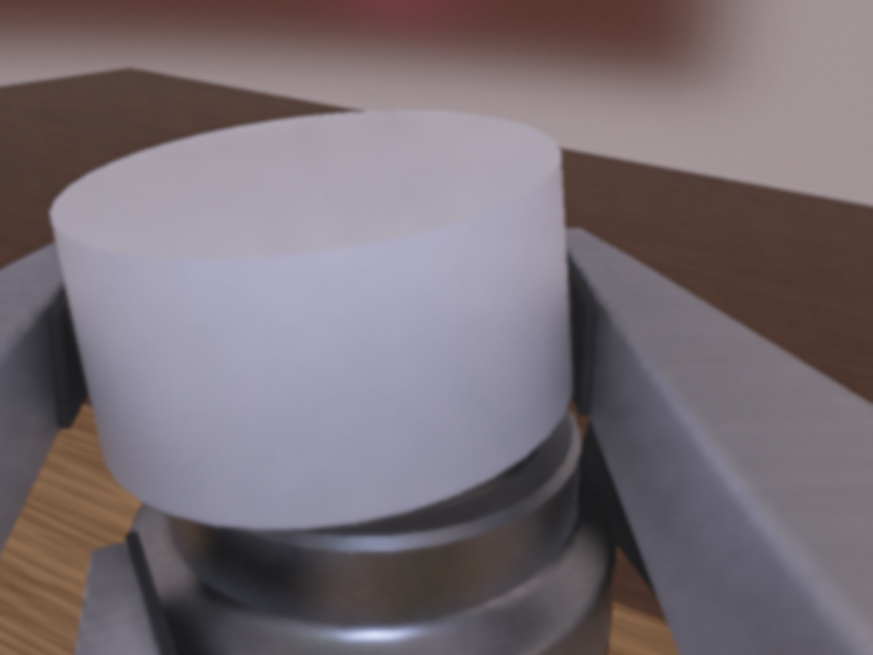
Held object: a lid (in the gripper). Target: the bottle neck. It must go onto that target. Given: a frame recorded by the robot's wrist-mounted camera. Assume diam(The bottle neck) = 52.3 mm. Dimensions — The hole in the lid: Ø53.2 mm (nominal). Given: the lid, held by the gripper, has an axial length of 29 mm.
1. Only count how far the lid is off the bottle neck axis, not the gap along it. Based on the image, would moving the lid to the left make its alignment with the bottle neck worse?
Yes
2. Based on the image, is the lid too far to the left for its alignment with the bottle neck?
Yes
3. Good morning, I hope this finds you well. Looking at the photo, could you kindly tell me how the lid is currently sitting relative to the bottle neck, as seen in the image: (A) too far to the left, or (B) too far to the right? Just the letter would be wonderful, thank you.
A
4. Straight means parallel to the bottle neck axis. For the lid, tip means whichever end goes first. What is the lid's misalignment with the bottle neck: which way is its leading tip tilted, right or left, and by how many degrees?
Right, 6 degrees
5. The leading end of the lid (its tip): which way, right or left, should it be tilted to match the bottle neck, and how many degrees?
Left, 6°
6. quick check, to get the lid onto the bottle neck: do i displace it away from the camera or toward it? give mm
away from the camera, 2 mm
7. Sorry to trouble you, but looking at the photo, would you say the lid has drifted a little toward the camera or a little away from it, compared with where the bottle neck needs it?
toward
